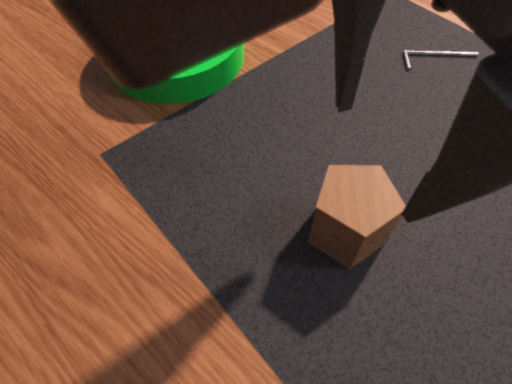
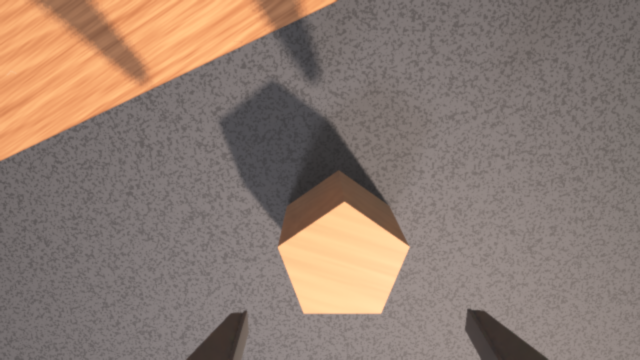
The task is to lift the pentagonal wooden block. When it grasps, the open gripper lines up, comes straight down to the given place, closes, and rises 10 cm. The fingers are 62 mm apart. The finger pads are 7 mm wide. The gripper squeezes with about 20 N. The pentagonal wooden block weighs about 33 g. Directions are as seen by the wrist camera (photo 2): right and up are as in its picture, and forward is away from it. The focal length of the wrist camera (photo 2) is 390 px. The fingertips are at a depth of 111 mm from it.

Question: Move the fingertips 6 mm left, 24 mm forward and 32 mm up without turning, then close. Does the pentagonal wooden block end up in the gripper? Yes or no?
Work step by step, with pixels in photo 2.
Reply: Open fingertips: [244, 202] and [423, 201]
Their height above the table: 36 mm
Way in: clear.
The fingers overlap it by 4 mm from their tips.
They meet a corner or a slope.
That's too steep for friction to hold.
Answer: No
